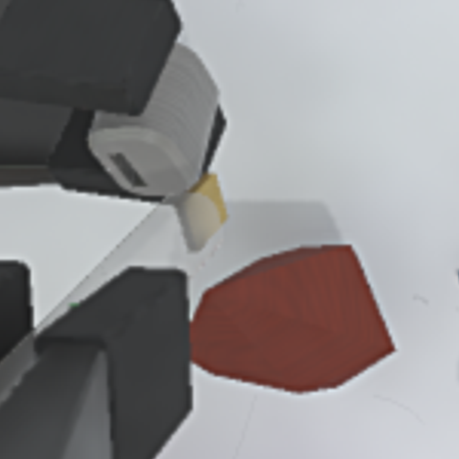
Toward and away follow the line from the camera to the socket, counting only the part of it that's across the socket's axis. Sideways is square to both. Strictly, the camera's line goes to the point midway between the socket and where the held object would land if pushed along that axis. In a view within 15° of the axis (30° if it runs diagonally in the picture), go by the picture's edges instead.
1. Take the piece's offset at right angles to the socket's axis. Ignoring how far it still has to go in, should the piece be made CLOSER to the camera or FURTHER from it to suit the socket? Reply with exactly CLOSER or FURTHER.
FURTHER
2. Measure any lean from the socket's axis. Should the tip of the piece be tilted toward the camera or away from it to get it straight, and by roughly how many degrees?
Toward the camera, 23°
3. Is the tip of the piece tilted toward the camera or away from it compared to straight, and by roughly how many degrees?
Away from the camera, 23°
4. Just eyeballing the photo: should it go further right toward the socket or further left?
It should go further left.
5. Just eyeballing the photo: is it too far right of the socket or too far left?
It's too far right.
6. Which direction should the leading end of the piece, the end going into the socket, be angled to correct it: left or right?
left
